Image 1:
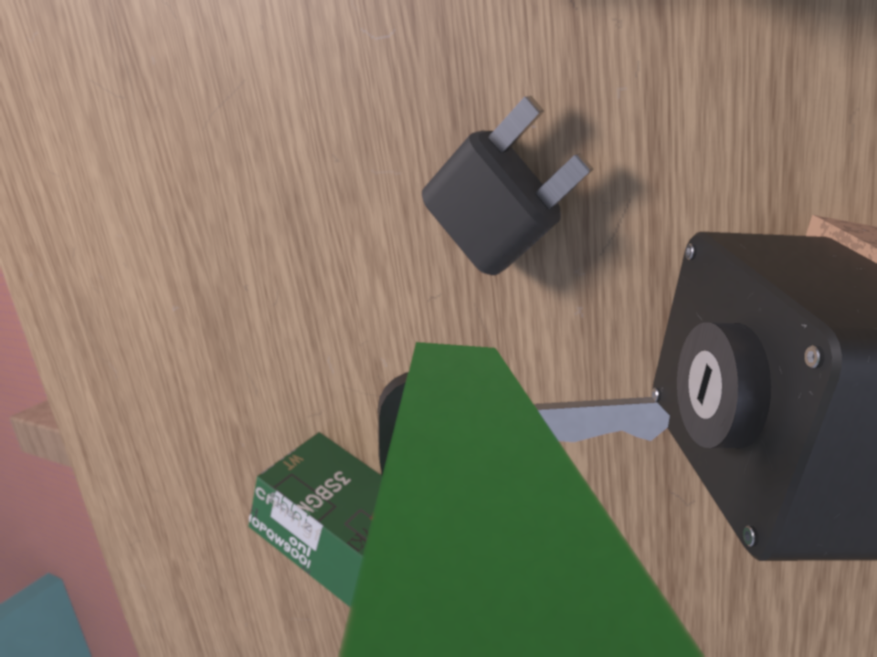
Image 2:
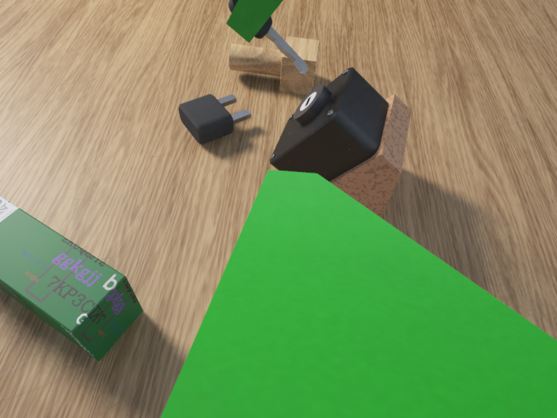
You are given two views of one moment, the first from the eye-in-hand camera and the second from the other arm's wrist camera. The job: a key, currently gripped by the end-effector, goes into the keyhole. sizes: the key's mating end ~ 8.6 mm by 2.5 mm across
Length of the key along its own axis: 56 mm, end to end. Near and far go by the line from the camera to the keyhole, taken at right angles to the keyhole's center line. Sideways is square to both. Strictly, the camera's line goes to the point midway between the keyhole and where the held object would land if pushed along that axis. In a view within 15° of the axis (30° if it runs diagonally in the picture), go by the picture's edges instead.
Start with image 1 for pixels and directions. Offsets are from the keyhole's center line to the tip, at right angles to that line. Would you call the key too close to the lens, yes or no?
Yes

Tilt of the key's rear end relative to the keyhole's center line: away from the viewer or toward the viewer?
toward

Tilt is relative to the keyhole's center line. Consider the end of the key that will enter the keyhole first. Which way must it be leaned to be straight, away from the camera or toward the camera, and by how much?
Toward the camera, 3°

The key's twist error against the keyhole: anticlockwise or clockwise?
The twist error is anticlockwise.

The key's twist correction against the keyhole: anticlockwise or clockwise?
The twist correction is clockwise.

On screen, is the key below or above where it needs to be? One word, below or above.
below

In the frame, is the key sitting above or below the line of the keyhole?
Below

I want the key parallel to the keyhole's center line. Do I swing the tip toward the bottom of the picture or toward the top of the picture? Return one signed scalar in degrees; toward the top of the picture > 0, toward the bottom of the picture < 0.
-4
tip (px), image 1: x=665, y=418
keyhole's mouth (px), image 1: x=704, y=384
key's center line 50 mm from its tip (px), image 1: x=410, y=434
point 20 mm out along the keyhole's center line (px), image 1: x=614, y=382
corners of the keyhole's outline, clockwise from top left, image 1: x=706, y=362, x=712, y=369, x=702, y=406, x=696, y=398
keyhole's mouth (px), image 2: x=308, y=101
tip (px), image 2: x=306, y=71
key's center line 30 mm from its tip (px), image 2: x=269, y=32
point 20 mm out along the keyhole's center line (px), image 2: x=283, y=79
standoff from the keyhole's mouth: 14.2 mm
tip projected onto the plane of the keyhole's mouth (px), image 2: x=323, y=88
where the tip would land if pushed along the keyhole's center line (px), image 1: x=735, y=419
